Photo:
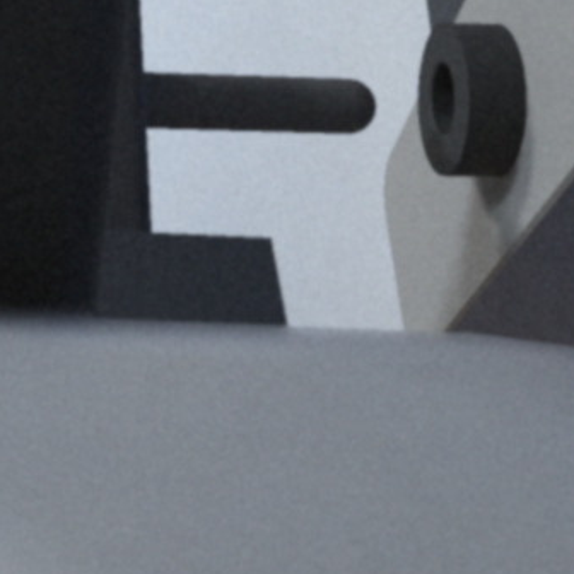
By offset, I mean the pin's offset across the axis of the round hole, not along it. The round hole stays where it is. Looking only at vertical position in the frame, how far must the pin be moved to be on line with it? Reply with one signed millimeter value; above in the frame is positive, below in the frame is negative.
+1 mm
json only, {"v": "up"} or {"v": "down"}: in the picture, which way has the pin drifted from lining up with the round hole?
{"v": "down"}
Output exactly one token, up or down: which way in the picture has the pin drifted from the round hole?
down
